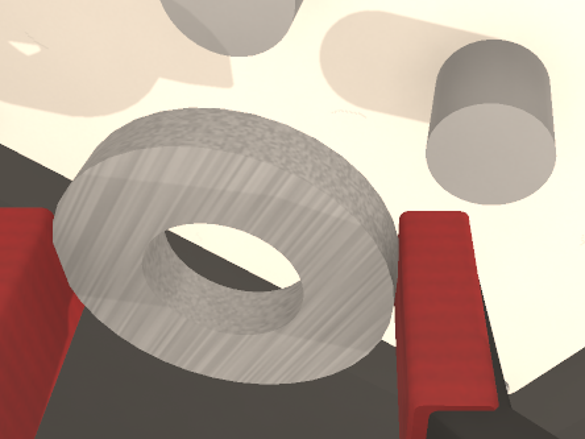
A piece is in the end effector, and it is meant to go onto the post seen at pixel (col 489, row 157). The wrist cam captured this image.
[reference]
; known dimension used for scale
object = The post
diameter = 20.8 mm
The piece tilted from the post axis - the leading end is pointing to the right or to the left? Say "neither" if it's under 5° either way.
neither
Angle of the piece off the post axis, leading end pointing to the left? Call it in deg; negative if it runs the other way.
1.1
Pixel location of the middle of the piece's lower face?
[239, 240]
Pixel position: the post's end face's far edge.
[473, 203]
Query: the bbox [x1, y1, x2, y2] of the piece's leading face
[81, 106, 399, 340]
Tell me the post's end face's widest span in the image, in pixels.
130 px
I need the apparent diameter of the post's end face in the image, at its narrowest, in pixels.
101 px
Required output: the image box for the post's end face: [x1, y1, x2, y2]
[425, 103, 556, 205]
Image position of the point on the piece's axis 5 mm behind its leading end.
[229, 266]
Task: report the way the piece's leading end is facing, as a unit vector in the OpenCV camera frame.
[0.13, -0.63, 0.77]
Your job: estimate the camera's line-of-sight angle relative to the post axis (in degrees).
38.0°
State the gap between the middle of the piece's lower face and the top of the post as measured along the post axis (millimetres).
24.5 mm
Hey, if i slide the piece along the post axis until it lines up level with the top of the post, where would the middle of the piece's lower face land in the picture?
[282, 136]
